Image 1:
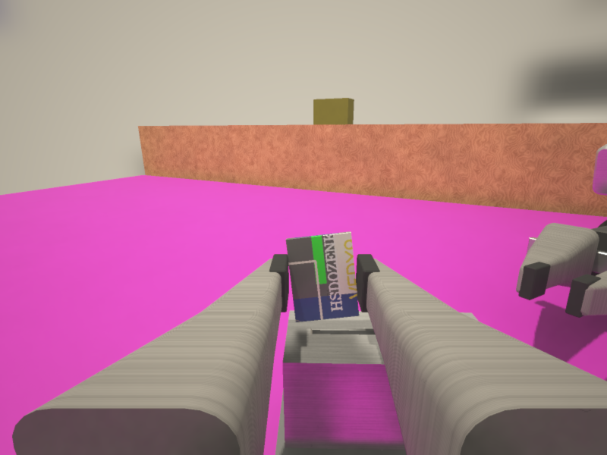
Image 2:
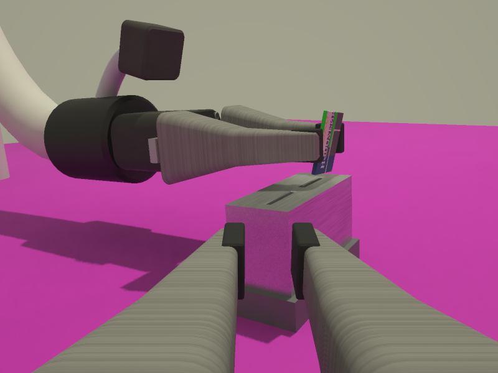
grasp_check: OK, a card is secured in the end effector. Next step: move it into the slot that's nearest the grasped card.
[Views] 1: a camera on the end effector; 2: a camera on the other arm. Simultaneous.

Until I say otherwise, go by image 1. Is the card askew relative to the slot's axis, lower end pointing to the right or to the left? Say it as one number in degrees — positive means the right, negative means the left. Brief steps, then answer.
Lower end at [327, 318]
30 mm back along its center line: [318, 240]
If it were straight, that would be at [328, 244]
The difference has a component of 10.8 px to the left
At about 2.78 px/mm, that's 10.8 / 2.78 = 3.9 mm
Its rear end leans asin(3.9 / 30) = 7° that way, so its lower end points to the right
Final answer: 7

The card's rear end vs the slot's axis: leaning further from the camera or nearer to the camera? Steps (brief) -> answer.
If it were straight, the card would be seen about 57° from end-on
It's seen about 67° from end-on
Its rear end leans 67 - 57 = 10° further from the camera, so its lower end points nearer to the camera
Final answer: Further

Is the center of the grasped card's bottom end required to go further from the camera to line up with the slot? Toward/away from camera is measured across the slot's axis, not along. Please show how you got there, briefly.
Image 1: lower end at [327, 318], slot at [344, 331]
Image 2: lower end at [321, 172], slot at [311, 181]
Let g be the gap along the axis, d the offset away from image 1's camera, and s the offset to the right in image 1
s ≈ -6.8 mm
In image 1 it looks 4.2 mm out along the axis: 0.82 g + 0.58 d + 0.02 s = 4.2
In image 2 it looks 5.3 mm across the axis (right is positive): 0.87 d - 0.49 s = 5.3
Solving: g = 3.7 mm, d = 2.3 mm
Final answer: No

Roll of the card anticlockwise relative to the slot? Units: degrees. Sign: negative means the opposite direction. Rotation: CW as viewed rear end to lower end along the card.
1

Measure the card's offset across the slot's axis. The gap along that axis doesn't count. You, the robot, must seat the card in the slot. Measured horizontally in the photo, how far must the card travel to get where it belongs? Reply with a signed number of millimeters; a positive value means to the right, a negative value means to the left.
+6.8 mm

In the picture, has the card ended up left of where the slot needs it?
Yes
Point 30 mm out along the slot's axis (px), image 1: [347, 256]
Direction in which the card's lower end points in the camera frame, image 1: [0.11, 0.99, 0.11]
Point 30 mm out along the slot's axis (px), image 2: [310, 123]
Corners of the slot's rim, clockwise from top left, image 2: [299, 186], [318, 177], [323, 177], [304, 187]
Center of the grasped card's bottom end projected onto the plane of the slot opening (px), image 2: [322, 179]
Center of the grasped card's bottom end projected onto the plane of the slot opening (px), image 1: [327, 326]
